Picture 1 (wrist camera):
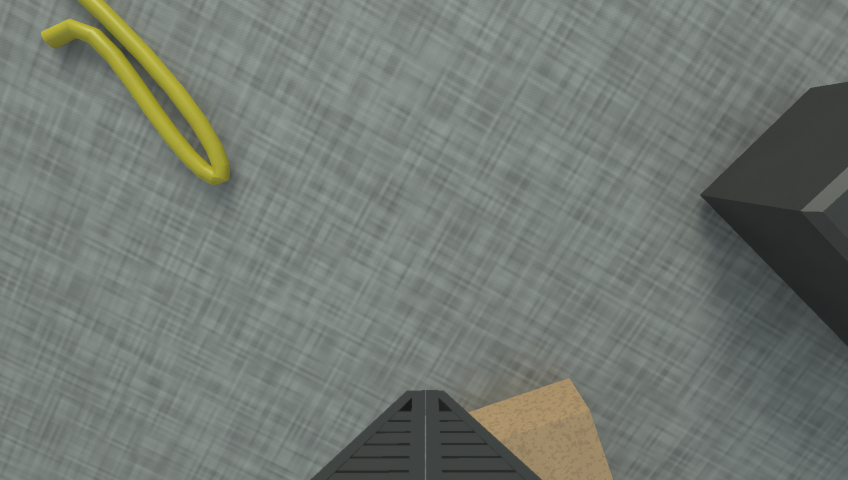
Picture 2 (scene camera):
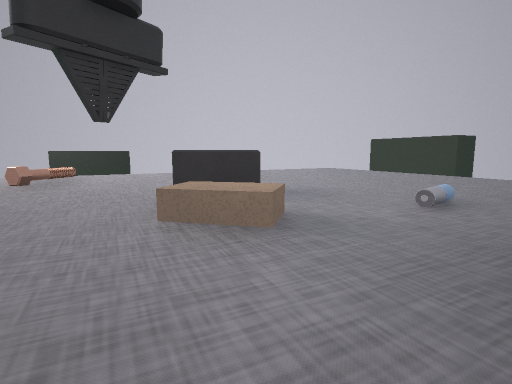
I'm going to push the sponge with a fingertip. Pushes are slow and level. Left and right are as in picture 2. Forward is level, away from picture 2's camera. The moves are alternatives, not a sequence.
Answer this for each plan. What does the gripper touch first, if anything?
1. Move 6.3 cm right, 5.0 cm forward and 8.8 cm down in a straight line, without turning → The table
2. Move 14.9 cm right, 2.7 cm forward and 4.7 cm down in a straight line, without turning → Nothing
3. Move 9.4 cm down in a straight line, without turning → The table
